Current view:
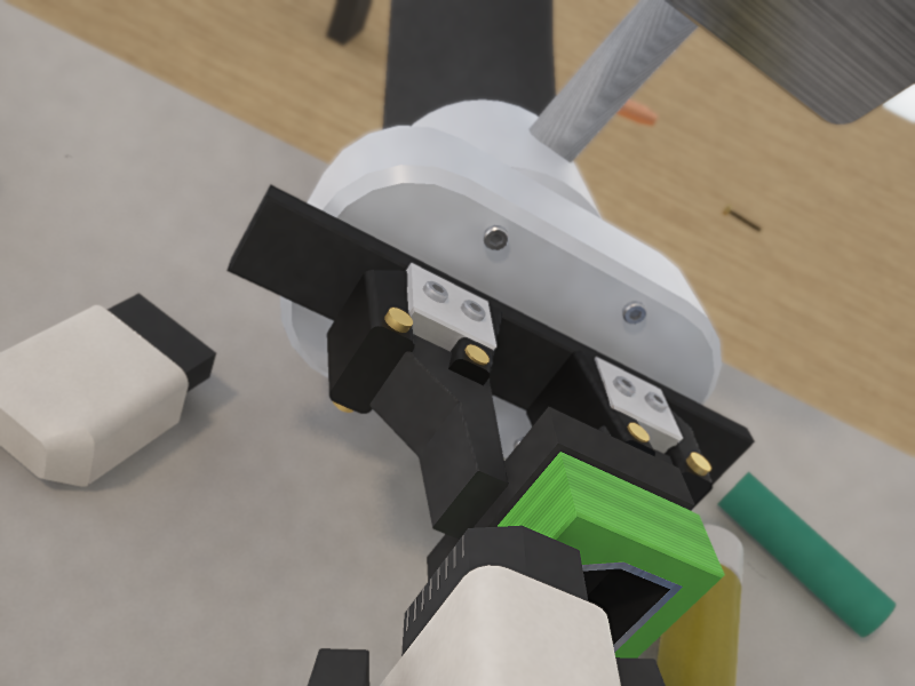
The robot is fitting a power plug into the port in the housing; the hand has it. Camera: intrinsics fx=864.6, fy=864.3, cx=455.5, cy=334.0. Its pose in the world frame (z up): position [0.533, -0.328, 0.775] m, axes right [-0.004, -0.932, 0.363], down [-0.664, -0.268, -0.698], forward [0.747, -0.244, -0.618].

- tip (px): (482, 589)
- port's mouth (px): (575, 626)
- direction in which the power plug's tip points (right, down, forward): [0.00, -0.50, 0.87]
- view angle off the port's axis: 52.2 degrees
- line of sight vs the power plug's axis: 46.5 degrees
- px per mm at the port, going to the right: 7.2
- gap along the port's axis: 2.9 mm
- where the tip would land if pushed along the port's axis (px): (480, 572)
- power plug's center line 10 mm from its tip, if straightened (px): (490, 655)
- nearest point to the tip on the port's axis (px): (578, 644)
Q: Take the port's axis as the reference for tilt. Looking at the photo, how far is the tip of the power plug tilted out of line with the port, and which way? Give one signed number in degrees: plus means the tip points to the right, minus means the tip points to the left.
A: 3.4°
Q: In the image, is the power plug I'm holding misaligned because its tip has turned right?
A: Yes
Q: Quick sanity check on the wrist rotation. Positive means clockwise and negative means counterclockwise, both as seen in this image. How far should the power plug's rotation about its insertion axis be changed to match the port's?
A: 2.4°
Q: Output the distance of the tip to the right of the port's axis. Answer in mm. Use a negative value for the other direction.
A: -11.3
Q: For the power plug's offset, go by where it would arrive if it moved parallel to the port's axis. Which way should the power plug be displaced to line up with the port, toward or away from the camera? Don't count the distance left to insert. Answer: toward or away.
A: away
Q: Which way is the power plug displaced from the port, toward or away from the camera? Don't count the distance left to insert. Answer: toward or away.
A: toward
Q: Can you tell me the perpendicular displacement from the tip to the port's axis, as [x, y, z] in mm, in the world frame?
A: [-1.1, -16.7, -6.2]
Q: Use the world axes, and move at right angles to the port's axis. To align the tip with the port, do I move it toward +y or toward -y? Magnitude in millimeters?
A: -y, 16.7 mm
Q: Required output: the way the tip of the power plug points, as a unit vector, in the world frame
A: [0.98, -0.08, -0.19]
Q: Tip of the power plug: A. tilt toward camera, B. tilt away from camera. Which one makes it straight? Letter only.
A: A
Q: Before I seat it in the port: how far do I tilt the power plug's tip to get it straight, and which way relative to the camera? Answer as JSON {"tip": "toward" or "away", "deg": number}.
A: {"tip": "toward", "deg": 2.9}
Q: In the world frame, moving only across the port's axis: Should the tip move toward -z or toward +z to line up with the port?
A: -z
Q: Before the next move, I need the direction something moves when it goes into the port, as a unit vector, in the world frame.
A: [0.99, 0.00, -0.17]
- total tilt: 4.5 degrees
